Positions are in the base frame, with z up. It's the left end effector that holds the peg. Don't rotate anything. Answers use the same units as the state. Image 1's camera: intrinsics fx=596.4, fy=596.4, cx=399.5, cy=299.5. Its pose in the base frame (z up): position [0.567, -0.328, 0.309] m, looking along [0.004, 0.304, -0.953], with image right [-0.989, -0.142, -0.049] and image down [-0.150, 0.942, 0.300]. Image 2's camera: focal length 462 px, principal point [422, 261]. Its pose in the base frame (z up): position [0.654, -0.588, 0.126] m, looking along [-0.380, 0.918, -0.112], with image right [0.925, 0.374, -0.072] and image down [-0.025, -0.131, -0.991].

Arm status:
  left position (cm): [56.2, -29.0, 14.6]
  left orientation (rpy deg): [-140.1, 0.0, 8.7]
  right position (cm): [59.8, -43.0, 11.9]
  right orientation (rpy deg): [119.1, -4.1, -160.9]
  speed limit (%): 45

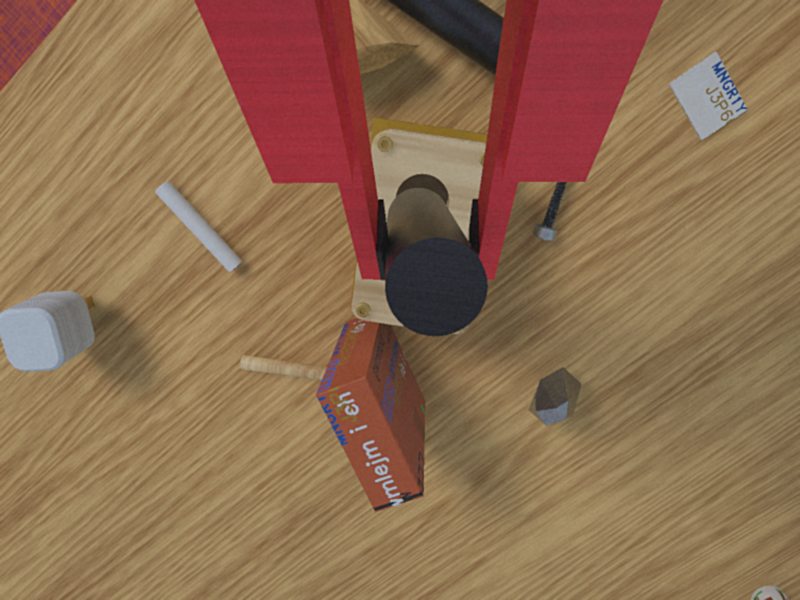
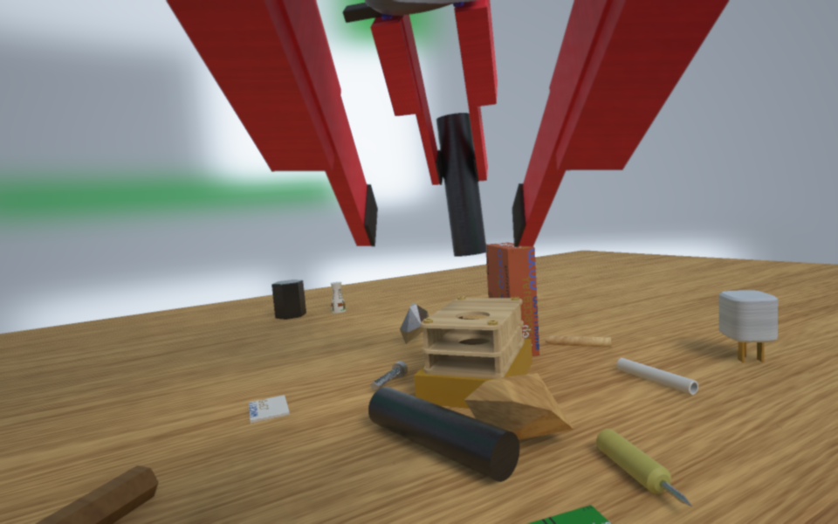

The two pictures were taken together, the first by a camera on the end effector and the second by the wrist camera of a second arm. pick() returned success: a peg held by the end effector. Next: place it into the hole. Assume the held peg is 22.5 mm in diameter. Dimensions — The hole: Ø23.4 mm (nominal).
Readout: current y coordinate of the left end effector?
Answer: -29.0
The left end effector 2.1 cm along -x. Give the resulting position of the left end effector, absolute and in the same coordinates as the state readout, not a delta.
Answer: [54.1, -29.0, 14.6]
